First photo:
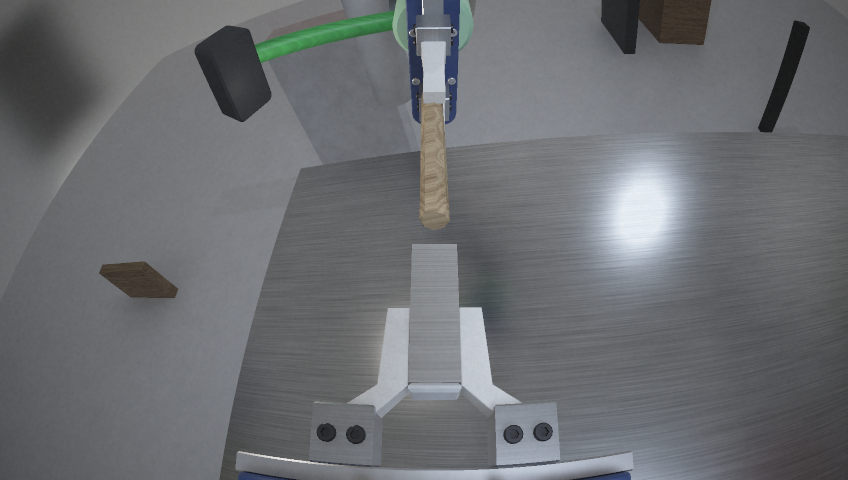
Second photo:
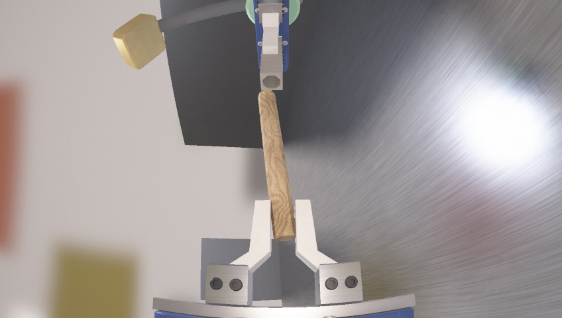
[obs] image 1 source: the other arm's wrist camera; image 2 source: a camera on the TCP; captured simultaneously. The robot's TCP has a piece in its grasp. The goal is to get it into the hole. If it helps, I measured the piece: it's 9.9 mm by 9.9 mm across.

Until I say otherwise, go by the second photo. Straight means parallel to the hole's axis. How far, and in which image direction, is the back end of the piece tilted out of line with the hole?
6.7° to the right
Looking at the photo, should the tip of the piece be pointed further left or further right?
It should be pointed further right.
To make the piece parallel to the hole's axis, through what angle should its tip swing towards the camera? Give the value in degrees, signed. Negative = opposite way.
0.9
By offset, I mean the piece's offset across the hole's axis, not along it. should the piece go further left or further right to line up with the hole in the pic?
further right
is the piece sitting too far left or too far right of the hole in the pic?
too far left
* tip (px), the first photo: [434, 220]
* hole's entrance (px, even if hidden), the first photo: [434, 255]
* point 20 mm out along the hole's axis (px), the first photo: [434, 208]
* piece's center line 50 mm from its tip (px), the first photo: [433, 136]
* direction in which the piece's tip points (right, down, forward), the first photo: [0.00, 0.77, -0.64]
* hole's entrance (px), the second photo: [271, 82]
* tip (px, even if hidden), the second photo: [266, 95]
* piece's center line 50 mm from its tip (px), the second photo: [275, 163]
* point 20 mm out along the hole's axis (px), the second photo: [271, 104]
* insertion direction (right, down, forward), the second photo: [-0.01, -0.85, 0.53]
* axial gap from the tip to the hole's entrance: 12.1 mm
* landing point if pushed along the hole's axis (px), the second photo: [266, 82]
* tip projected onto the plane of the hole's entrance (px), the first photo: [434, 250]
